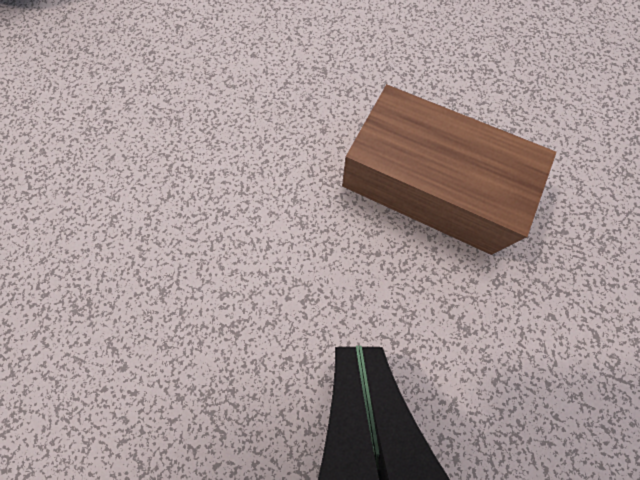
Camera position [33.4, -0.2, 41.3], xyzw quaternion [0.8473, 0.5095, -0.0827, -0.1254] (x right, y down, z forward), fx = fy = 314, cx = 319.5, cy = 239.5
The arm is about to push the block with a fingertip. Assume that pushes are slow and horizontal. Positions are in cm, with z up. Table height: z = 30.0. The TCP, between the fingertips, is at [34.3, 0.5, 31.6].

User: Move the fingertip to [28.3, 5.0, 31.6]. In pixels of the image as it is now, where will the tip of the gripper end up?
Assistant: [383, 136]

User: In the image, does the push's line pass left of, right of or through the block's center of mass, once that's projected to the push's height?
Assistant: Left of it

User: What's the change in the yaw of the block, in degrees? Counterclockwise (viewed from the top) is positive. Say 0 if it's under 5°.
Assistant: -32

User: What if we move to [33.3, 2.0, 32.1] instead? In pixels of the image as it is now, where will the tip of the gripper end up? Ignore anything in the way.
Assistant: [386, 295]

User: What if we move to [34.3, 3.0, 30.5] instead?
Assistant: [420, 312]
